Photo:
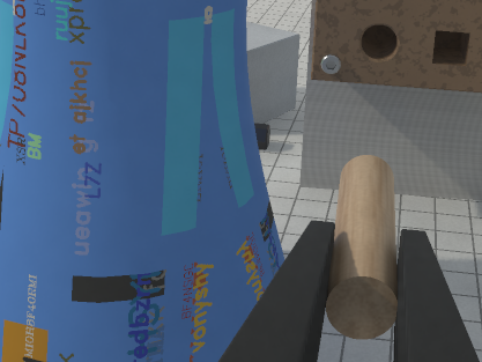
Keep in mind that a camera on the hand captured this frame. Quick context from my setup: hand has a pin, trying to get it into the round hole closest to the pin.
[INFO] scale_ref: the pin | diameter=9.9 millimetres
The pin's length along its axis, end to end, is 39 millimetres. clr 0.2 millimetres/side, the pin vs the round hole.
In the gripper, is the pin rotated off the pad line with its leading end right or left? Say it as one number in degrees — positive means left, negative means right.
2

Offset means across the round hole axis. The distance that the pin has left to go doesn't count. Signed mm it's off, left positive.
3 mm

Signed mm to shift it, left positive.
-3 mm

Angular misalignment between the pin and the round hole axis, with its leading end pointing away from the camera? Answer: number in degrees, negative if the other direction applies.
-1

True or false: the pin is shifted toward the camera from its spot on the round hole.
False
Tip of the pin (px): (367, 179)
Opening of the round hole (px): (379, 42)
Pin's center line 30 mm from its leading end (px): (363, 270)
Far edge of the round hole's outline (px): (379, 60)
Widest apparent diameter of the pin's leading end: 54 px
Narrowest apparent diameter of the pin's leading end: 49 px
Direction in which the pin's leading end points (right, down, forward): [0.00, -0.26, 0.97]
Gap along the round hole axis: 83 mm
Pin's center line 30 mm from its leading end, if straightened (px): (365, 268)
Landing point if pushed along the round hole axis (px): (369, 52)
